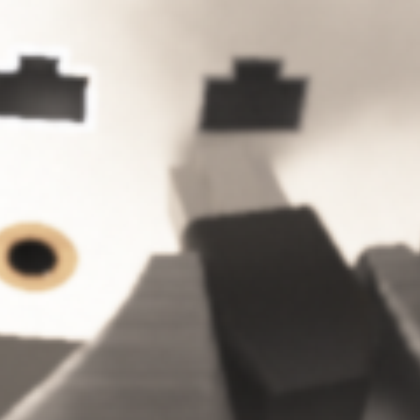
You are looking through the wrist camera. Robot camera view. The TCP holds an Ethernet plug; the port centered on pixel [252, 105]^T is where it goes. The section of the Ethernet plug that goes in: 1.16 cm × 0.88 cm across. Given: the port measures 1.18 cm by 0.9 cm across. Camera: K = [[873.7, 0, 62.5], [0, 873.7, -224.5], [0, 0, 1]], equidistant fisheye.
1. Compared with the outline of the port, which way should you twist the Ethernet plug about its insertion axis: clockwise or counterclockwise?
Twist it clockwise.
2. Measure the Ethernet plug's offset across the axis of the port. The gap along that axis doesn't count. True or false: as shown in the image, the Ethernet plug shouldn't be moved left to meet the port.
True
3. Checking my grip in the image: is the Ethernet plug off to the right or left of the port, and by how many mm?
Left, 6.5 mm
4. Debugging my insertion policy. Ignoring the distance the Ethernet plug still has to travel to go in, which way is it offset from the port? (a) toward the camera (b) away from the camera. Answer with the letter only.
b
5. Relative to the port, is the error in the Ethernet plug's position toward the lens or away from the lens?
Away from the lens
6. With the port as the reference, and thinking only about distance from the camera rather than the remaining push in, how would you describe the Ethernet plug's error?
Further from the camera than the target
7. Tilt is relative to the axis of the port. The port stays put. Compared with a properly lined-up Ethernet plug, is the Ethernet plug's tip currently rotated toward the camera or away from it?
The tip is rotated 2° toward the camera.
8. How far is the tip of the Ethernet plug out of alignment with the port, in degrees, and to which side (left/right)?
7 degrees, left
